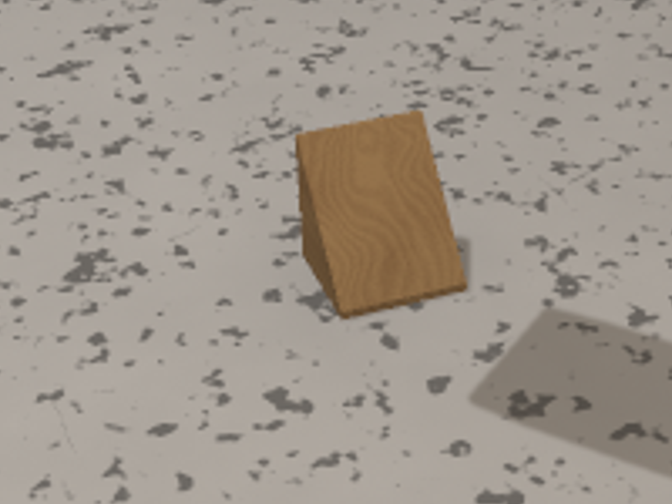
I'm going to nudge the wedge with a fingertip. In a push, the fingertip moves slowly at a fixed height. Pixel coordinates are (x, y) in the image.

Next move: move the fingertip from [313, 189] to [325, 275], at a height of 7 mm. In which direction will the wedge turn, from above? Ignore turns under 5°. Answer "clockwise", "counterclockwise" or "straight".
counterclockwise
